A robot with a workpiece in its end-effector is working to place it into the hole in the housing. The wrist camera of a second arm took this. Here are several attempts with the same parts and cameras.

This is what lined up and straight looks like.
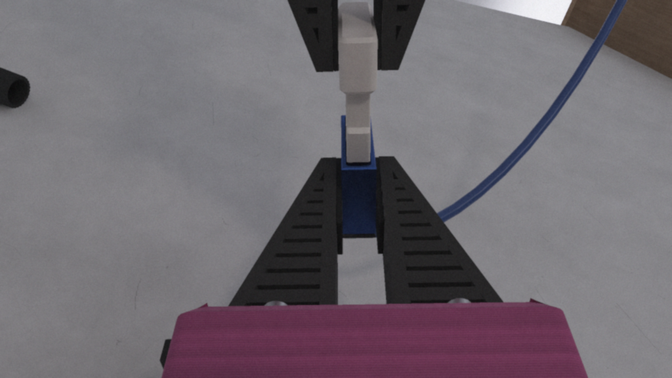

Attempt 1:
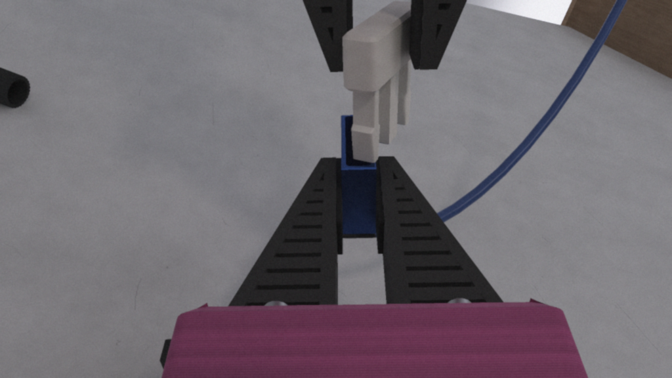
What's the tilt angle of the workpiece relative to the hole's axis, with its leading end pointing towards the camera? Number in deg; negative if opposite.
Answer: 0
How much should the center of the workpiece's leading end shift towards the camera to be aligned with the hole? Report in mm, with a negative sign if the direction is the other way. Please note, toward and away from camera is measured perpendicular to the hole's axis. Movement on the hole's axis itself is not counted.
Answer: -1
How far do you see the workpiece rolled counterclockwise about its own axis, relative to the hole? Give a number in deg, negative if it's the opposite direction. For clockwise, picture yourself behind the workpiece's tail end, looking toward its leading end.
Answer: -25
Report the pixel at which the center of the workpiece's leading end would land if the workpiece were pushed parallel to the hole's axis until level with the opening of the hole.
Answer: x=382, y=140

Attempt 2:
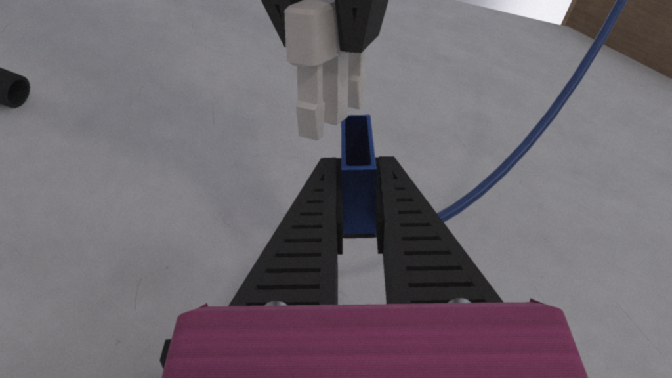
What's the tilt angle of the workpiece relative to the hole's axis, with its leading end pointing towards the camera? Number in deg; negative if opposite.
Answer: 2
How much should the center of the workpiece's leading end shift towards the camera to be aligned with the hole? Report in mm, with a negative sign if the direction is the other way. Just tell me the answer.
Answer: 1
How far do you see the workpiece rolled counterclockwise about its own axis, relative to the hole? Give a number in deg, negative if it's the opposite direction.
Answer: -28
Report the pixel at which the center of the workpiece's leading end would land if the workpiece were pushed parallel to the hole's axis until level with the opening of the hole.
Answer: x=333, y=137

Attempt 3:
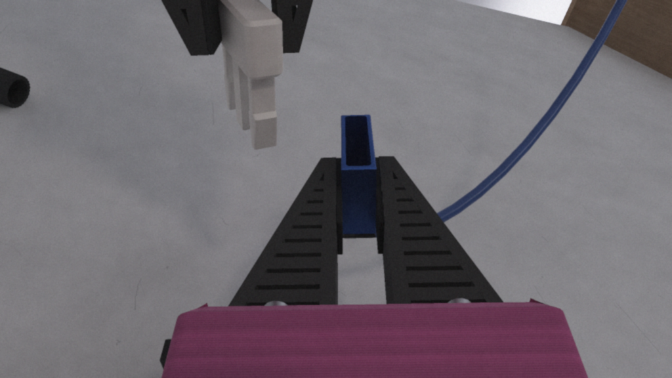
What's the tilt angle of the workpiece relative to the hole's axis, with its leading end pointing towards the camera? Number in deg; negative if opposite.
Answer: -2
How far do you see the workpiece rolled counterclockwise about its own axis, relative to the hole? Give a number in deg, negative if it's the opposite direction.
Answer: 24
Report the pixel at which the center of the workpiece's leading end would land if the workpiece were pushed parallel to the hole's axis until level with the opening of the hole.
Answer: x=253, y=145

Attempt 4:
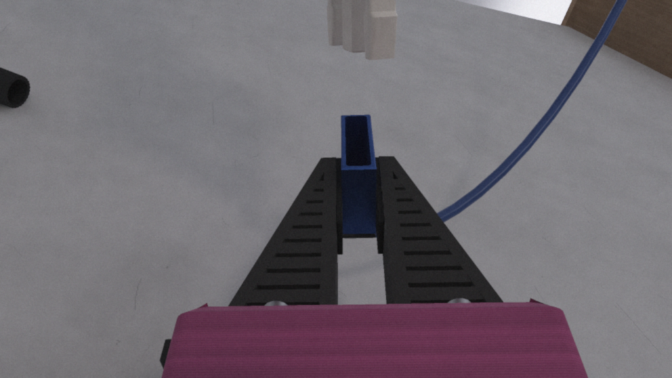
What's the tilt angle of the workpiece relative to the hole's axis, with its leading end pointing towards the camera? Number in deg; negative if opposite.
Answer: 10
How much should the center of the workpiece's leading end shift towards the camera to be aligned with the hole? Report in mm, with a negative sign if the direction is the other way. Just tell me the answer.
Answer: -11
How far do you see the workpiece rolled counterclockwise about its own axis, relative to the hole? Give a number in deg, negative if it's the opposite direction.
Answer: 21
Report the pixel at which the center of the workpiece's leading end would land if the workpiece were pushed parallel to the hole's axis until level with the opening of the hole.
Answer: x=359, y=156

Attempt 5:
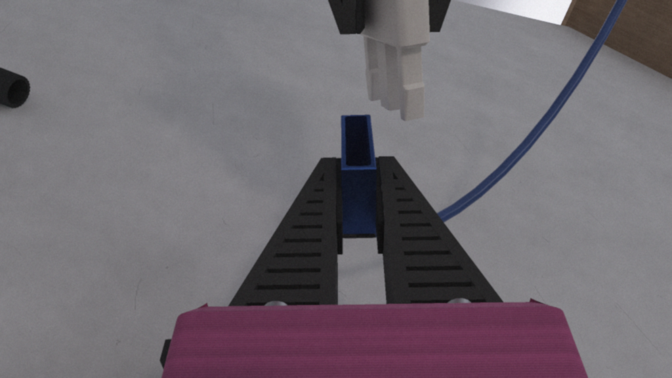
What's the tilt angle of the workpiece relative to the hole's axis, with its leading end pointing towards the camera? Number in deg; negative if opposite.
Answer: 7
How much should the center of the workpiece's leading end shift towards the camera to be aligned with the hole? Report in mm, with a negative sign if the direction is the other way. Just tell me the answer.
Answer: 14
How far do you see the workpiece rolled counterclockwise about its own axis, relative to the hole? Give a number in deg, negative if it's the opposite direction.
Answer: 20
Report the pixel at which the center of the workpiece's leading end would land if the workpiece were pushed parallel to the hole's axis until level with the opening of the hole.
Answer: x=394, y=118

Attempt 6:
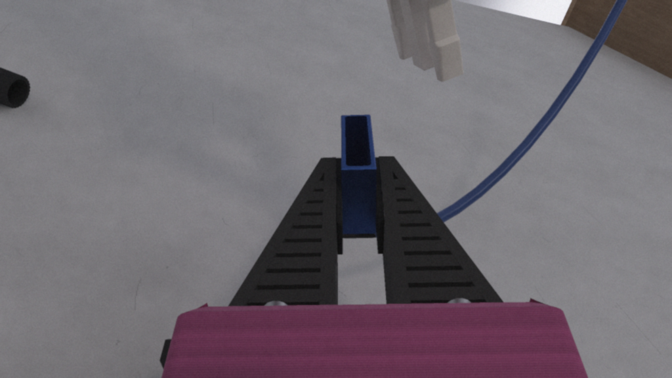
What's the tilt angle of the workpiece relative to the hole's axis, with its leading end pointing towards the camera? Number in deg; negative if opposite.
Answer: 0
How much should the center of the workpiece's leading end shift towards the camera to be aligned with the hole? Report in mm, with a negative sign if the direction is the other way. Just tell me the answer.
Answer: 3
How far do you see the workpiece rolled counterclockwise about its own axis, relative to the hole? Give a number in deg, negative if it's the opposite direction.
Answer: 18
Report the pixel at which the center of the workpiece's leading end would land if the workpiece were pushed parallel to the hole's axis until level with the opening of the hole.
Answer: x=424, y=136
